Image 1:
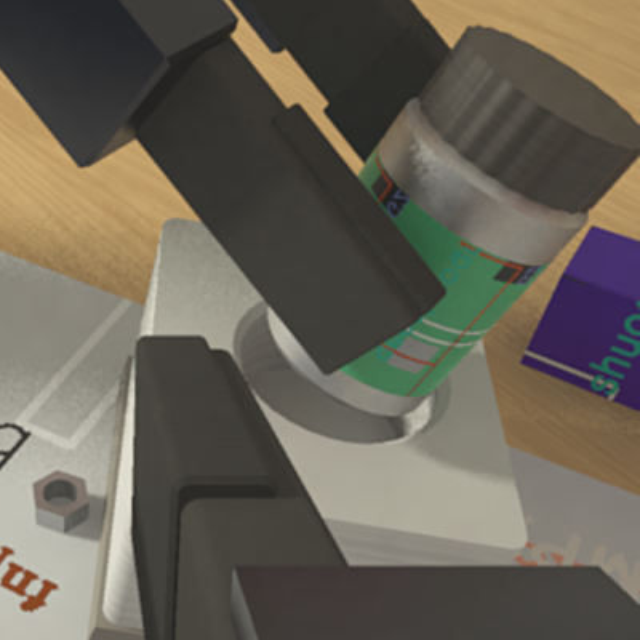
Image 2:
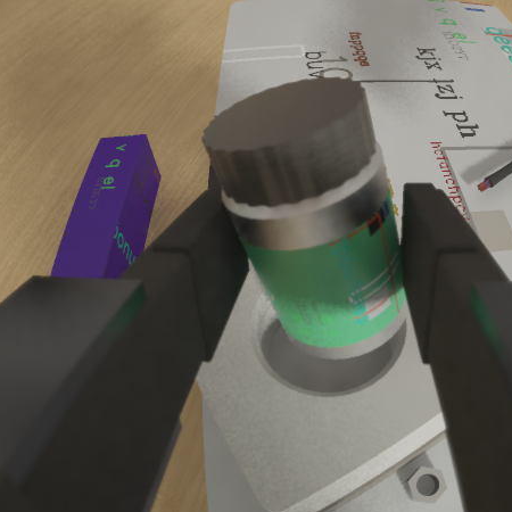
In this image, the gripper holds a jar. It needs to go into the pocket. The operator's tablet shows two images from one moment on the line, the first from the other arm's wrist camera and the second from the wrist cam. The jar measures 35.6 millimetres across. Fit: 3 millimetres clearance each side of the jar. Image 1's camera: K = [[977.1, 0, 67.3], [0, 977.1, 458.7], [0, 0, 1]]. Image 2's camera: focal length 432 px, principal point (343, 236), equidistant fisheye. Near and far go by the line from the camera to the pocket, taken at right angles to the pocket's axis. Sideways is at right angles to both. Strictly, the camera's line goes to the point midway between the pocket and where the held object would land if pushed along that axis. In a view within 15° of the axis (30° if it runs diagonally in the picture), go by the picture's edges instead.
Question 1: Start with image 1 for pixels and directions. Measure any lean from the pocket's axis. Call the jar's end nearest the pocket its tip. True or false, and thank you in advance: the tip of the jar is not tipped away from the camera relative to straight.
True
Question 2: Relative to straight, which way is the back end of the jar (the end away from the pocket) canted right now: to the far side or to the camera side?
Far side
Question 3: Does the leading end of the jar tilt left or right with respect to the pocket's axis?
left
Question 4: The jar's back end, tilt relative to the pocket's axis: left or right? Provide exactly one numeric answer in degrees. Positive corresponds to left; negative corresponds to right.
-13
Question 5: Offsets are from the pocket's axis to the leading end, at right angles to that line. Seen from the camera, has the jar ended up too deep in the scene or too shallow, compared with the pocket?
Too shallow
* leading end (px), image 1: (340, 356)
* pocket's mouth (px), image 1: (341, 362)
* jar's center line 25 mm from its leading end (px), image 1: (418, 258)
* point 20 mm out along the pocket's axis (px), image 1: (374, 286)
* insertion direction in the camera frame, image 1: [-0.11, 0.65, 0.75]
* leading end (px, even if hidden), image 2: (346, 310)
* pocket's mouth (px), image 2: (327, 322)
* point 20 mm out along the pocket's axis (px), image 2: (325, 283)
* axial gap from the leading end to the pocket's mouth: 6 mm
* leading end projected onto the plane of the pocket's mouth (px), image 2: (346, 320)
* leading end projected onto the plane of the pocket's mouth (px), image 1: (332, 376)
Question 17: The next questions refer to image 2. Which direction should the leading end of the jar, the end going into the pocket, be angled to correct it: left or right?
left
